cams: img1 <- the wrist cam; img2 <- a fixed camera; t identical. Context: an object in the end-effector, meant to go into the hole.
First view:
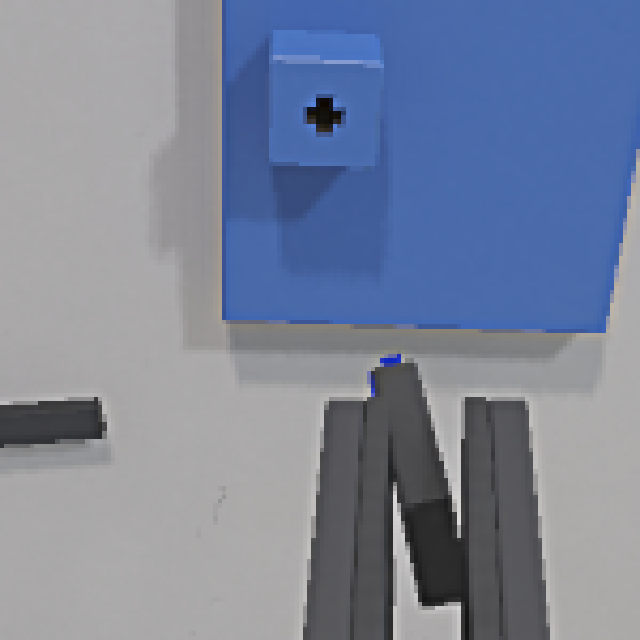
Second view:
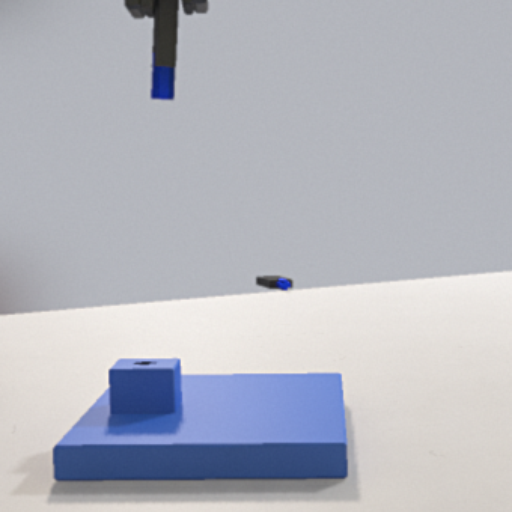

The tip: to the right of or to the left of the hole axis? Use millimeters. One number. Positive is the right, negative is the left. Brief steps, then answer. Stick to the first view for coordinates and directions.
Tip at (393, 376), hole at (324, 115)
Gap along the axis ≈ 61.2 mm
Pushed straight in, it lands at (369, 136)
Its miss has a component of 43.5 px to the right
Scale that way ≈ 7.33 px/mm
Offset = 43.5 / 7.33 = 5.9 mm
Answer: 5.9
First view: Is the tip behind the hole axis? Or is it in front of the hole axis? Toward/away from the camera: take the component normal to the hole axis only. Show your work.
The first view: tip at (393, 376), hole at (324, 115)
The second view: tip at (162, 99), hole at (145, 363)
Let g be the gap along the axis, d the offset away from the first view's camera, and s the offset to the right in the first view
s ≈ 5.9 mm
In the first view it looks 26.3 mm out along the axis: 0.38 g + 0.92 d - 0.04 s = 26.3
In the second view it looks 59.8 mm out along the axis: 0.99 g - 0.16 d = 59.8
Solving: g = 61.0 mm, d = 3.7 mm
Answer: behind
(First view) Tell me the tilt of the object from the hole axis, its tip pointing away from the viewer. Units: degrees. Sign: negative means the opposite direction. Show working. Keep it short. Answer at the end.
If it were straight, the object would be seen about 33° from end-on
It's seen about 33° from end-on
Its tail end leans 33 - 33 = 0°
Answer: 0
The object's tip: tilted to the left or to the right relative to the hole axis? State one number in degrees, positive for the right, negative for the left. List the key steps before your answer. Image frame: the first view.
Tip at (393, 376)
20 mm back along its center line: (420, 490)
If it were straight, that would be at (405, 491)
The difference has a component of 15.9 px to the right
At about 10.71 px/mm, that's 15.9 / 10.71 = 1.5 mm
Its tail end leans asin(1.5 / 20) = 4° that way, so its tip points to the left
Answer: -4
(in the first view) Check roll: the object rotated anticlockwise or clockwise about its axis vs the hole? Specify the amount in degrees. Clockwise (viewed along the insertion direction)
Can't tell exactly from this view: somewhere between 9° clockwise and 19° anticlockwise. I'd look again from closer, or from another side.
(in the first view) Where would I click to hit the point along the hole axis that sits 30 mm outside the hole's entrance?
(328, 215)
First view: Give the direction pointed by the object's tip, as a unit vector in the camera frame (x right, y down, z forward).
[-0.15, -0.61, 0.78]
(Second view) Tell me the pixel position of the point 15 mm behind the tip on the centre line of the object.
(165, 31)
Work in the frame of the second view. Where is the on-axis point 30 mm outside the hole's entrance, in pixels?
(141, 236)
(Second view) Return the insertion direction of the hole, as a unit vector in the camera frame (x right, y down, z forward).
[0.02, 0.99, 0.15]
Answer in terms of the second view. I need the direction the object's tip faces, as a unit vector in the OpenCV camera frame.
[-0.06, 0.99, 0.15]
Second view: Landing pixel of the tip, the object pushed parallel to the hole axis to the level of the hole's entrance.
(170, 364)
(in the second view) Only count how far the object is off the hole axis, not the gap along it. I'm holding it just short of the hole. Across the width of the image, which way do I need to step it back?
To the left.
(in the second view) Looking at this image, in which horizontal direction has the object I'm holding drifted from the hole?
To the right.
